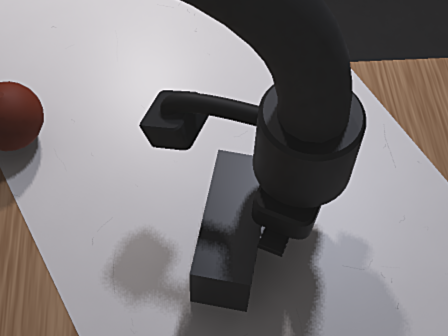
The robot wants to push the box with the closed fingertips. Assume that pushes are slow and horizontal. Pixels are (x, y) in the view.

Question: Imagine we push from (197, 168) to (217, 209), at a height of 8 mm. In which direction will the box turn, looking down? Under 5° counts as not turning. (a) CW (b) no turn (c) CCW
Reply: a
